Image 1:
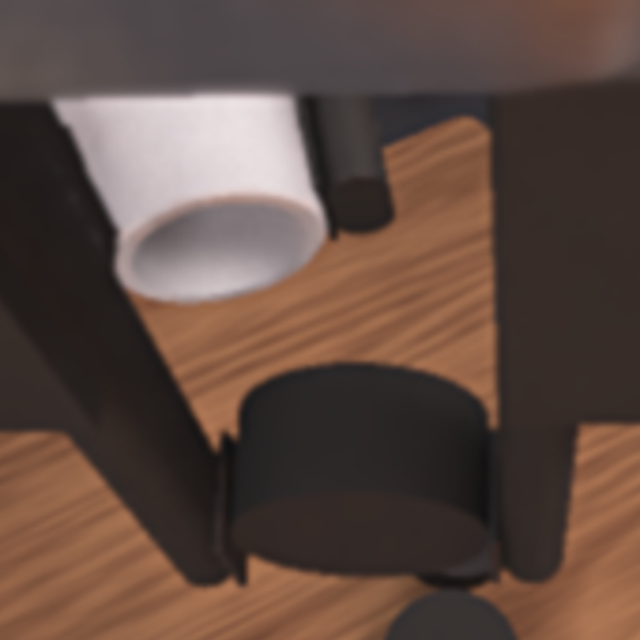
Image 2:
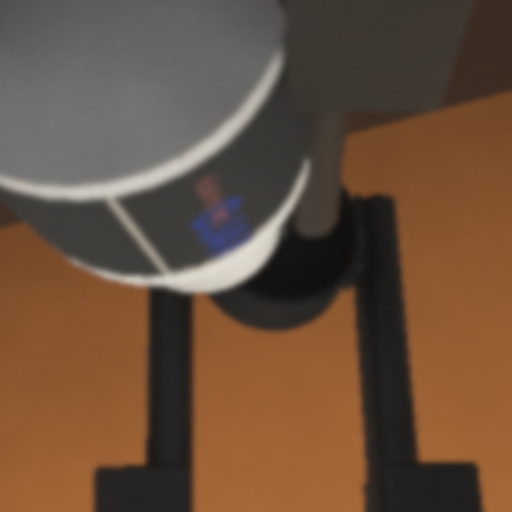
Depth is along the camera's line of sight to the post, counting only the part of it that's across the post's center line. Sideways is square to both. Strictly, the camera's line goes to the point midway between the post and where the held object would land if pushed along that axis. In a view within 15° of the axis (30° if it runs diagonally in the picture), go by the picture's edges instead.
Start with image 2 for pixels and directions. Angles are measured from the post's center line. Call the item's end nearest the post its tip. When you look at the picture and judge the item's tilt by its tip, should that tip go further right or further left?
The tip should go further left.

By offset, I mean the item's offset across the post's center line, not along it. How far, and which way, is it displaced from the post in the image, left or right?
15 mm right
